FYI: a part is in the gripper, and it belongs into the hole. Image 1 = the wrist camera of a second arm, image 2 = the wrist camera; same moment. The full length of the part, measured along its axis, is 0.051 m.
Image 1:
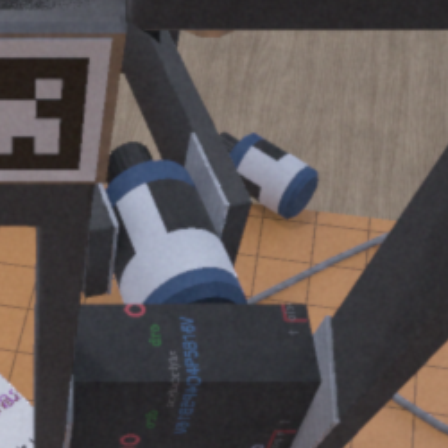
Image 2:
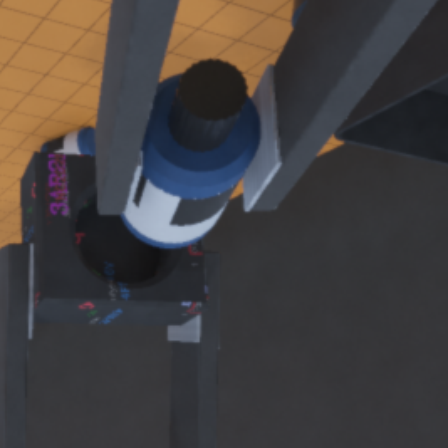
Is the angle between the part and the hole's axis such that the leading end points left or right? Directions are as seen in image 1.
Right
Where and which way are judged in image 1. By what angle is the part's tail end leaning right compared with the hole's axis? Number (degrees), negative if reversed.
-13
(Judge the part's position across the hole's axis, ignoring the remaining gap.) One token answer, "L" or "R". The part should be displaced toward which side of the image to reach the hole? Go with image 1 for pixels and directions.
L
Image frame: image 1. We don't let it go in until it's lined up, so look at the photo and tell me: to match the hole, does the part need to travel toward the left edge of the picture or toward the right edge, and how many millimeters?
Toward the left edge, 4.8 mm
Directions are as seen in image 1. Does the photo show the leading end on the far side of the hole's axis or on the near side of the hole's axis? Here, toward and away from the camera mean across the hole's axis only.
Far side
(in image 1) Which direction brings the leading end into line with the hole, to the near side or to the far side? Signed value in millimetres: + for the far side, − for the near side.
-3.8
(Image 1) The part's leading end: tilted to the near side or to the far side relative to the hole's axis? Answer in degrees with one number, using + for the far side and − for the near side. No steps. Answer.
+5
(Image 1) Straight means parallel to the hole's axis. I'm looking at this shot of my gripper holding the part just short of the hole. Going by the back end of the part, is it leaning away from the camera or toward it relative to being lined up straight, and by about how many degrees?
Toward the camera, 5°
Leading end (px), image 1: [196, 332]
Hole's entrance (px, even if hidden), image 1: [176, 370]
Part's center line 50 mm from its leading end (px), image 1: [128, 168]
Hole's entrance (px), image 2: [127, 231]
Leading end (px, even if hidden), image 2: [167, 203]
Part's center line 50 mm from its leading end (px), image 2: [211, 93]
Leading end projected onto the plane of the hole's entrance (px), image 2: [148, 222]
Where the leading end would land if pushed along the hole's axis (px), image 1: [202, 379]
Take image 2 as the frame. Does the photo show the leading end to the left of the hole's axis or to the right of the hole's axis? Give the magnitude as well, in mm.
Right, 5.5 mm
